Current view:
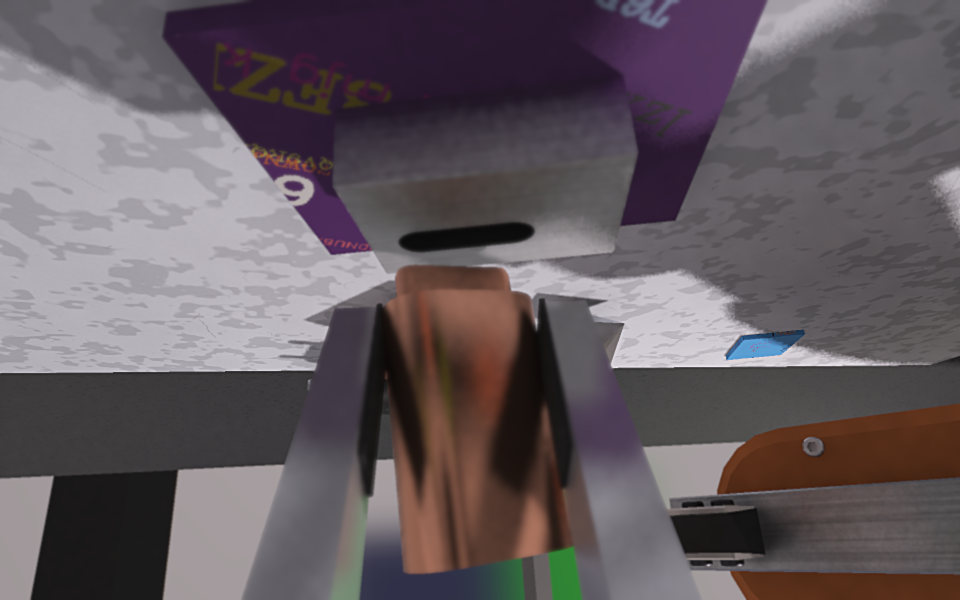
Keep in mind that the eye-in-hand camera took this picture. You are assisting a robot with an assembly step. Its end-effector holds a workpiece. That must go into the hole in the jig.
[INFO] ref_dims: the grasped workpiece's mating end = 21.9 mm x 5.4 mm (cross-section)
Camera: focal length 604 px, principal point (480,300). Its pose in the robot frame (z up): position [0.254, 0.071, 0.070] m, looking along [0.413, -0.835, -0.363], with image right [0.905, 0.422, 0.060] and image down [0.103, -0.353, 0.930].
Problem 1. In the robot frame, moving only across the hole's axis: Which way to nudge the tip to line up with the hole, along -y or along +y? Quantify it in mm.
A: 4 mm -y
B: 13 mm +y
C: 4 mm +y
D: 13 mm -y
C

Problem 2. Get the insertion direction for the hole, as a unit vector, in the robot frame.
[0.00, 0.00, -1.00]

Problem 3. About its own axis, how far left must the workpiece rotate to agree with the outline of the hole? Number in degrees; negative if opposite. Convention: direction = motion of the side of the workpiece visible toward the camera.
28

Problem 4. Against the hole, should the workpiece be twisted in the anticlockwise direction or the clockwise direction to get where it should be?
anticlockwise

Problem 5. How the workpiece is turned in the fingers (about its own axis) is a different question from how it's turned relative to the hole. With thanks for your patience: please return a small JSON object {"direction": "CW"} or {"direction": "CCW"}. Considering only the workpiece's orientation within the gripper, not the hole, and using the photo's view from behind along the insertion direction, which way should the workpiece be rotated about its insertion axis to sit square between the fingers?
{"direction": "CCW"}

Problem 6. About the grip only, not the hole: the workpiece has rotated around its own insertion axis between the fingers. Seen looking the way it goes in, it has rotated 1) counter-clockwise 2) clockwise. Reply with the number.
2

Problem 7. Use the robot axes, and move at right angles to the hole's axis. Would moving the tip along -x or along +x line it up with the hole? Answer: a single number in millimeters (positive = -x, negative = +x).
-1

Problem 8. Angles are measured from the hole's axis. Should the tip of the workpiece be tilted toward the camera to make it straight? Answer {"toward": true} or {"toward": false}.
{"toward": false}

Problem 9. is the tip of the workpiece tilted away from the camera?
no

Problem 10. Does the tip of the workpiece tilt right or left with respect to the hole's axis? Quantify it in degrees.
left, 4°

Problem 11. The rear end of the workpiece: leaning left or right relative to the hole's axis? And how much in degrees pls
right, 4°

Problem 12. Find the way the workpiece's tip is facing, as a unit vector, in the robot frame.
[-0.09, 0.01, -1.00]

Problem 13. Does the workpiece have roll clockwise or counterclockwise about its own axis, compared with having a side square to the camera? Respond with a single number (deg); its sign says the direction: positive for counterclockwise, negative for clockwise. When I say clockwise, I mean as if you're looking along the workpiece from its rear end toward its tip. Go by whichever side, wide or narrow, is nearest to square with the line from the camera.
-23

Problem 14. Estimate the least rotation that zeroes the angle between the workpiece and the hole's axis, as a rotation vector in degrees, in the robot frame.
[0, -5, 0]

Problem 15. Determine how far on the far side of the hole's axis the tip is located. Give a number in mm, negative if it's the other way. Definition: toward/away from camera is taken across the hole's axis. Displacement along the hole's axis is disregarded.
3

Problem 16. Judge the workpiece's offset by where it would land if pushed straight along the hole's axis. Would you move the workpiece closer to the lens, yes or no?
Yes
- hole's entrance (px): (466,237)
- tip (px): (453,271)
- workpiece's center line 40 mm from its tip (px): (482,499)
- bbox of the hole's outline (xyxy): [398, 222, 534, 252]
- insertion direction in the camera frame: [-0.06, -0.93, 0.36]
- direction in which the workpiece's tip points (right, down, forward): [-0.13, -0.94, 0.32]
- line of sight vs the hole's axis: 63°
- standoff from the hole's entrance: 5 mm
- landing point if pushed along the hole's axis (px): (451,245)
